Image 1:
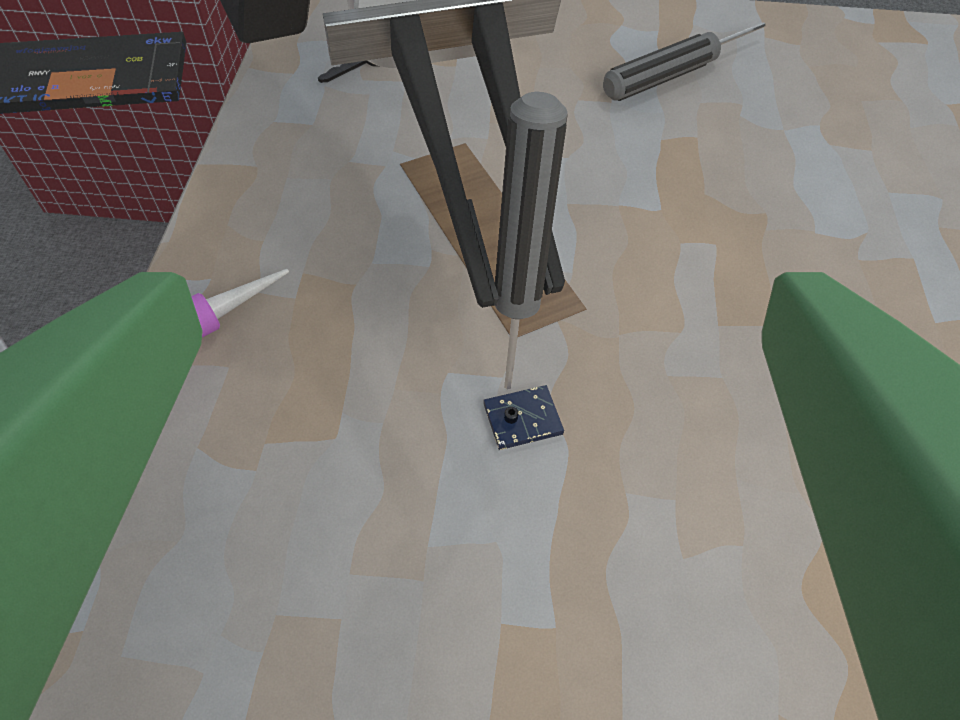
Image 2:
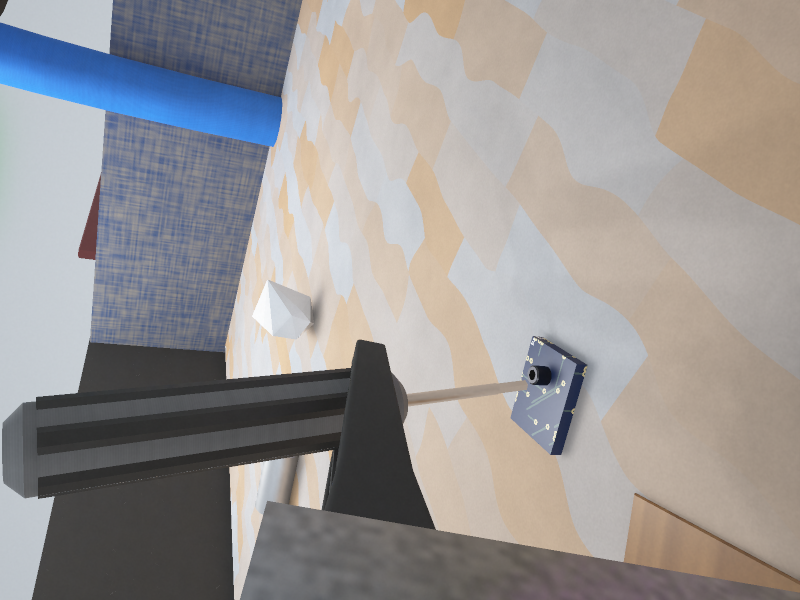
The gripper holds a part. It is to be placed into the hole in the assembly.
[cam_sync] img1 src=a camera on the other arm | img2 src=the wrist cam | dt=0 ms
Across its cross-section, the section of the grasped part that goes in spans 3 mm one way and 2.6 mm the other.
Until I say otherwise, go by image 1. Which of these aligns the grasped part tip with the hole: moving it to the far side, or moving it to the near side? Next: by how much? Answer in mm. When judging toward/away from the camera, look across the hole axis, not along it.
7 mm to the near side
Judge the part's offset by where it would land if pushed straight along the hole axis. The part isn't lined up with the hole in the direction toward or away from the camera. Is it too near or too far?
Too far
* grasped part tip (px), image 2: (524, 385)
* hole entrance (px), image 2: (532, 374)
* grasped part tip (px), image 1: (507, 387)
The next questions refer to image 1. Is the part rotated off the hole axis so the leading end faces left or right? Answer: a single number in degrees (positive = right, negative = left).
-1
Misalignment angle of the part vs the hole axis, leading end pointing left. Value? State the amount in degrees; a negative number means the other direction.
1
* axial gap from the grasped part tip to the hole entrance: 7 mm
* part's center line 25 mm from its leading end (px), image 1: (512, 341)
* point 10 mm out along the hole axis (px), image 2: (502, 372)
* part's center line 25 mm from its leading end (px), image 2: (449, 394)
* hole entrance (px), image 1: (511, 412)
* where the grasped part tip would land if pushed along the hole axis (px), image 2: (546, 386)
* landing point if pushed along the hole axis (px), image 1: (506, 396)
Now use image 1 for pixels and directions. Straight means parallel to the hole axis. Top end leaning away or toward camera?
away
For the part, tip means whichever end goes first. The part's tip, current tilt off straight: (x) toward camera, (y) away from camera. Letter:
x
